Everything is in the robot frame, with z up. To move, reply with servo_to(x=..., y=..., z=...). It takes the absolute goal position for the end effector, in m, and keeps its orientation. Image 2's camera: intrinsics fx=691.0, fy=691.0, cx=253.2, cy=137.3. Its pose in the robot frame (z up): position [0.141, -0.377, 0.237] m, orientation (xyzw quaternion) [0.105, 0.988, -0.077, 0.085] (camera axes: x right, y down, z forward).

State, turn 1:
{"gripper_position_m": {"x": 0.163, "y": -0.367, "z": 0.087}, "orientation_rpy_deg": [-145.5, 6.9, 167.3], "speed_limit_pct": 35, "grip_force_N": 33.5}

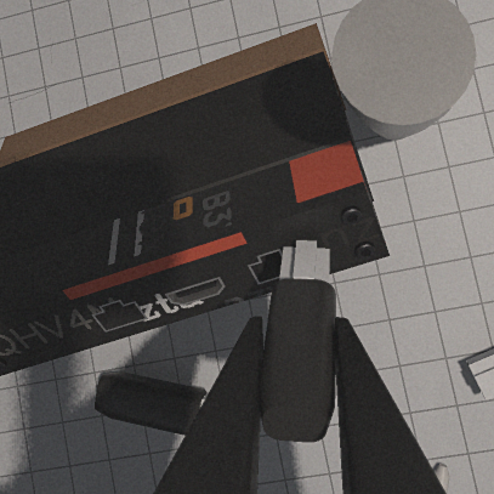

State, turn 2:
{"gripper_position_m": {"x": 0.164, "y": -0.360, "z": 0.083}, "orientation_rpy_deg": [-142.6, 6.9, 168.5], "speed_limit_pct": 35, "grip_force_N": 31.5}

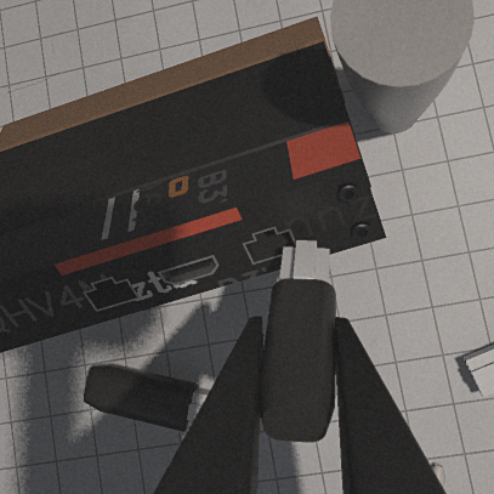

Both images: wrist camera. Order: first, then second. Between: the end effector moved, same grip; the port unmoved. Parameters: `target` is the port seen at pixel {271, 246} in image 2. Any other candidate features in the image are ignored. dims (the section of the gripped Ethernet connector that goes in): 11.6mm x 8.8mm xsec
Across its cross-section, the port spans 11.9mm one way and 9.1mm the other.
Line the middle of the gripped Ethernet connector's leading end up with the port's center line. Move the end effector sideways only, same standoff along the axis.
servo_to(x=0.172, y=-0.361, z=0.085)
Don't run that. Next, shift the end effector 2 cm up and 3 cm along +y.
servo_to(x=0.164, y=-0.330, z=0.103)
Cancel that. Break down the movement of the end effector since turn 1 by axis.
{"x": 0.001, "y": 0.007, "z": -0.004}
